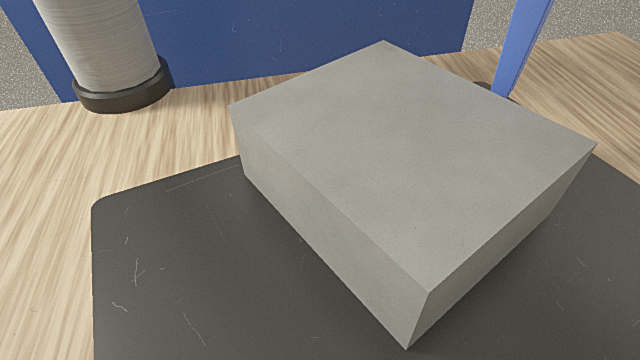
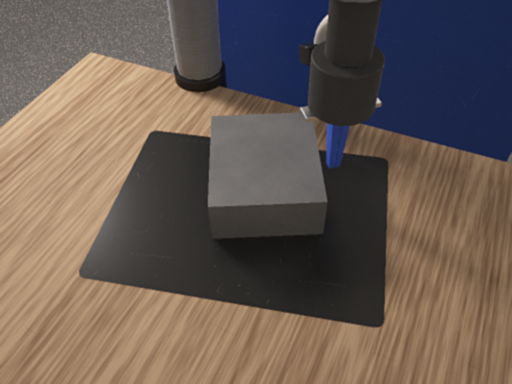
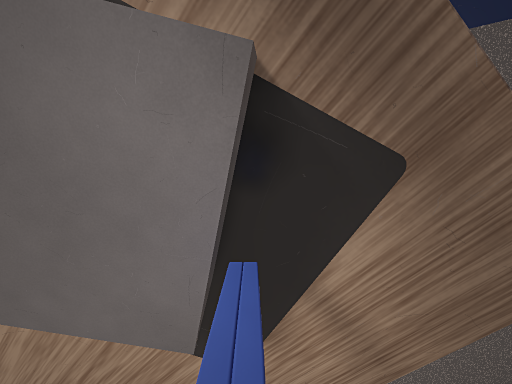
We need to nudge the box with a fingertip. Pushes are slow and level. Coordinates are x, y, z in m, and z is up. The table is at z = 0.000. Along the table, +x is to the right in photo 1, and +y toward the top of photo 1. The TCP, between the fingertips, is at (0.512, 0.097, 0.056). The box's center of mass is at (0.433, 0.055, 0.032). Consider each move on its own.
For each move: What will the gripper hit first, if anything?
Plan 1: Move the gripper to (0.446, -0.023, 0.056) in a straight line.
The box
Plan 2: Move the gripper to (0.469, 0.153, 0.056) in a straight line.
Nothing
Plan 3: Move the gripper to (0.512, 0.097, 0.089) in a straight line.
Nothing
